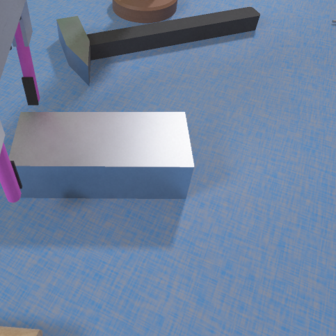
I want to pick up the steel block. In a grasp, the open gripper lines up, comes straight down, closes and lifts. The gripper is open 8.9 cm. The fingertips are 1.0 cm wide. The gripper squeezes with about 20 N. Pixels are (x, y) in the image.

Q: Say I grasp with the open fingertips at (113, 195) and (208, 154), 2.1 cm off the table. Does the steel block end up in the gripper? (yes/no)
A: no
